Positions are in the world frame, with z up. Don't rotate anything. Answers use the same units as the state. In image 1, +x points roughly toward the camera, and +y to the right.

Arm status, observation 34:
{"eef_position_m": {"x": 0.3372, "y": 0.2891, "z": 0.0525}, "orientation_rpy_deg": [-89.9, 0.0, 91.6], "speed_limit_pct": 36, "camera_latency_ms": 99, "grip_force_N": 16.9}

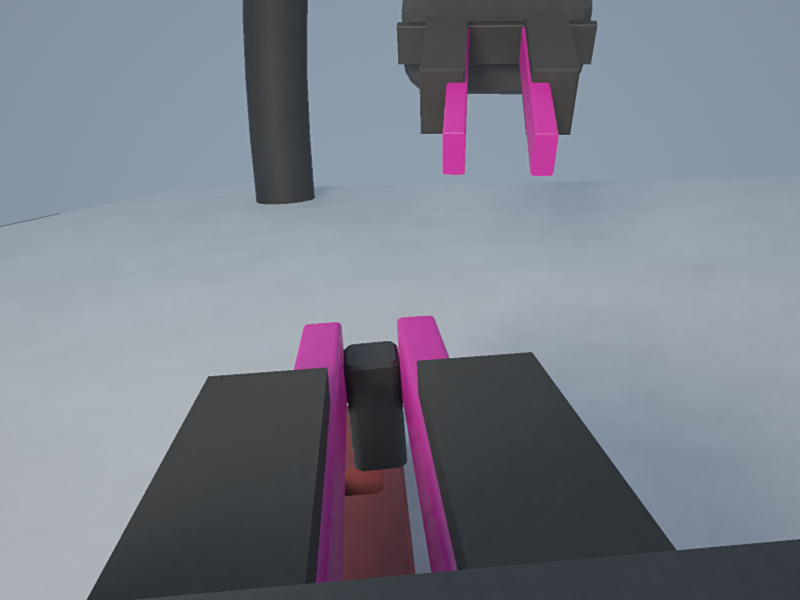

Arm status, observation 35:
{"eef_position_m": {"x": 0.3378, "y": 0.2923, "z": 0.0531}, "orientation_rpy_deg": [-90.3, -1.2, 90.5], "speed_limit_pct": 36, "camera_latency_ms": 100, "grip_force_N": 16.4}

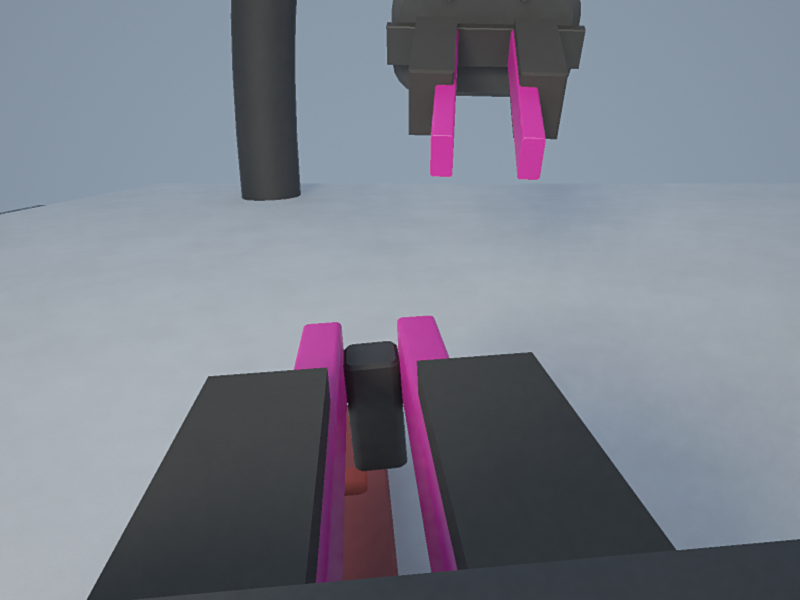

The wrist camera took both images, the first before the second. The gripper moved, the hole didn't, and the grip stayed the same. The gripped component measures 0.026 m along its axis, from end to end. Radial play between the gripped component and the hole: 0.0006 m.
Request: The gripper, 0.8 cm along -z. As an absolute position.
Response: {"x": 0.3378, "y": 0.2923, "z": 0.0451}
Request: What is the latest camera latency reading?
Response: 100 ms
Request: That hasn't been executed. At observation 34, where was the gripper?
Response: {"x": 0.3372, "y": 0.2891, "z": 0.0525}
